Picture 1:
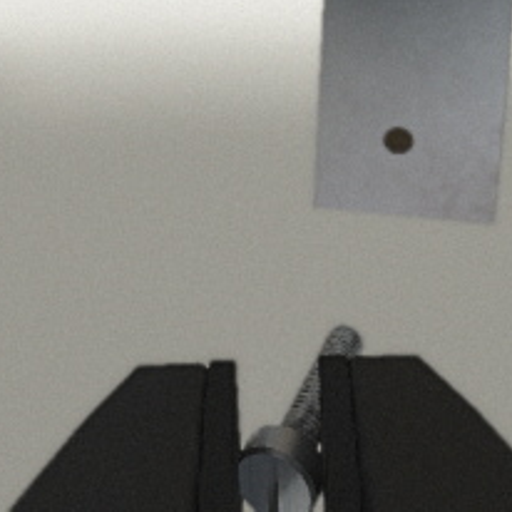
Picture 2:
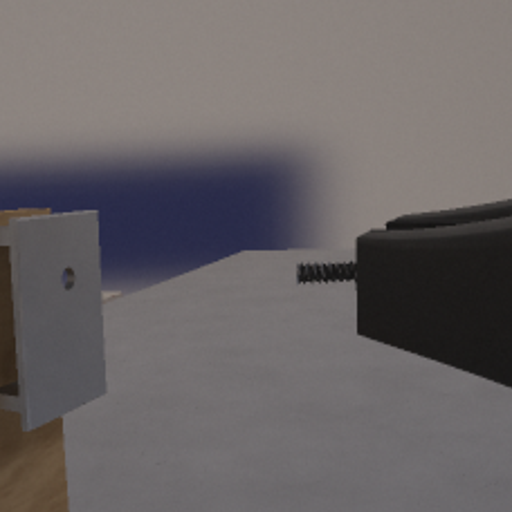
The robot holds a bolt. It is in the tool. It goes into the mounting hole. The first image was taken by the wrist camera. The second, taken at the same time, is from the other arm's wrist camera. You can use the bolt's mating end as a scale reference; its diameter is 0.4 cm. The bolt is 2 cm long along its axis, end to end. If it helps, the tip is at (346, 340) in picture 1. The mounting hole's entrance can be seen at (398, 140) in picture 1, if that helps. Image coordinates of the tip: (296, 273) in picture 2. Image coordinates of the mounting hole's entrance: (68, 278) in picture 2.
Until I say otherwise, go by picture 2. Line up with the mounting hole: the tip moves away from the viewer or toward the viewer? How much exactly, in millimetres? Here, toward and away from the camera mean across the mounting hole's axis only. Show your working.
Picture 2: tip at (296, 273), mounting hole at (68, 278)
Picture 1: tip at (346, 340), mounting hole at (398, 140)
Let g be the gap along the axis, d the offset away from picture 2's camera, and s the offset downward in picture 2
s ≈ -1.9 mm
In picture 2 it looks 37.0 mm out along the axis: 0.82 g + 0.57 d = 37.0
In picture 1 it looks -4.1 mm across the axis (right is positive): -0.99 d + 0.16 s = -4.1
Solving: g = 42.5 mm, d = 3.8 mm
So: toward, 3.8 mm

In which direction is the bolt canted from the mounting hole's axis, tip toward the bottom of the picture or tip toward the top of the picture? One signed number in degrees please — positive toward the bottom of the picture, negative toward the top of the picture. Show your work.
Tip at (296, 273)
10 mm back along its center line: (357, 271)
If it were straight, that would be at (355, 273)
The difference has a component of 2.8 px toward the top of the picture
At about 6.18 px/mm, that's 2.8 / 6.18 = 0.5 mm
Its tail end leans asin(0.5 / 10) = 3° that way, so its tip points toward the bottom of the picture
So: 3

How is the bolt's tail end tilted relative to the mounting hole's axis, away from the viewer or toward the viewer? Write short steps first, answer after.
If it were straight, the bolt would be seen about 73° from end-on
It's seen about 87° from end-on
Its tail end leans 87 - 73 = 14° away from the viewer, so its tip points toward the viewer
So: away
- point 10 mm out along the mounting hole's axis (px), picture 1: (396, 176)
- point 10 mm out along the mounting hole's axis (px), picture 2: (114, 280)
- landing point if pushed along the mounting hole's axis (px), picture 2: (80, 269)
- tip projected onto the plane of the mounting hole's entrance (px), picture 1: (368, 146)
